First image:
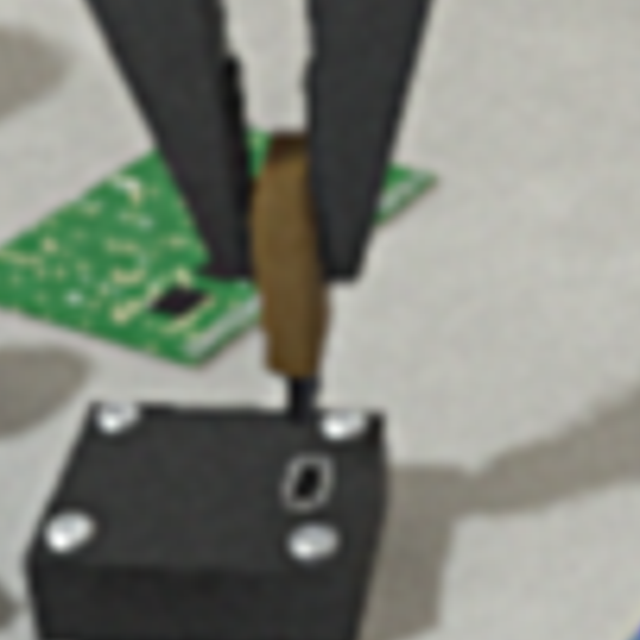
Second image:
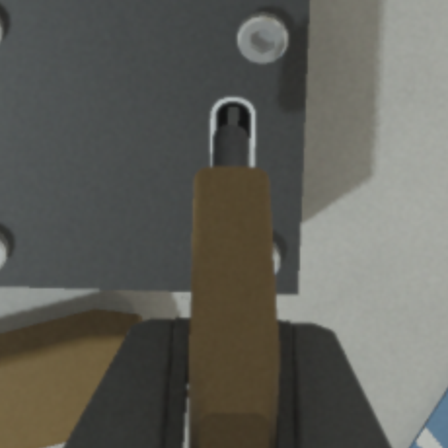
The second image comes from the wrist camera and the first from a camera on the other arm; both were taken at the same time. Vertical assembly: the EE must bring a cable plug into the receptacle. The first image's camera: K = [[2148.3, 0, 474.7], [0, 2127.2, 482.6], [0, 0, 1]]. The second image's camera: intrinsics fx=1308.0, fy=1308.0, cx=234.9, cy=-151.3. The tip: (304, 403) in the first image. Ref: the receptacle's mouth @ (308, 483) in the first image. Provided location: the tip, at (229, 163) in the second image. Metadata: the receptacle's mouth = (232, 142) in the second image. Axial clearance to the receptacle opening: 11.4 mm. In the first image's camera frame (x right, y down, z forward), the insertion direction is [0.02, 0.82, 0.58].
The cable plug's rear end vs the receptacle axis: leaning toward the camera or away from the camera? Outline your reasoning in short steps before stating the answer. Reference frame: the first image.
If it were straight, the cable plug would be seen about 57° from end-on
It's seen about 50° from end-on
Its rear end leans 57 - 50 = 7° toward the camera, so its tip points away from the camera
Final answer: Toward
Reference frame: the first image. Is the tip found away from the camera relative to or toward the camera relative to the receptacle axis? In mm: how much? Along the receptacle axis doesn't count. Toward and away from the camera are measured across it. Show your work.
The first image: tip at (304, 403), receptacle at (308, 483)
The second image: tip at (229, 163), receptacle at (232, 142)
Let g be the gap along the axis, d the offset away from the first image's camera, and s the offset to the right in the first image
s ≈ 0.4 mm
In the first image it looks 11.2 mm out along the axis: 0.82 g + 0.57 d = 11.2
In the second image it looks 2.3 mm out along the axis: 0.45 g - 0.87 d - 0.18 s = 2.3
Solving: g = 11.4 mm, d = 3.2 mm
Final answer: Away, 3.2 mm
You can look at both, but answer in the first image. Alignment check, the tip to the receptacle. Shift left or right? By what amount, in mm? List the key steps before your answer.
Tip at (304, 403), receptacle at (308, 483)
Gap along the axis ≈ 11.4 mm
Pushed straight in, it lands at (309, 470)
Its miss has a component of 2.8 px right
Scale that way ≈ 7.03 px/mm
Offset = 2.8 / 7.03 = 0.4 mm
Final answer: Left, 0.4 mm
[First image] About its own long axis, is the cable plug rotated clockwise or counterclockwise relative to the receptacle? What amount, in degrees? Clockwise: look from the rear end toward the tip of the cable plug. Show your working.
Across its tip, its midline runs from (290, 403) to (319, 404)
Matched to the receptacle, that would run from (290, 403) to (319, 404)
So it's rolled about 0°
Final answer: 0 deg
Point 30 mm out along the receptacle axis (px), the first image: (293, 301)
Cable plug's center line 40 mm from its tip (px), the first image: (287, 167)
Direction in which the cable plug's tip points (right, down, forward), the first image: [0.00, 0.74, 0.68]
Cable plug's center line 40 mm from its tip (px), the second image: (233, 444)
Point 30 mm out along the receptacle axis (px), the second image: (227, 282)
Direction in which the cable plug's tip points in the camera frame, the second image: [-0.01, -0.37, 0.93]
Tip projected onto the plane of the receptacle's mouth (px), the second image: (231, 118)
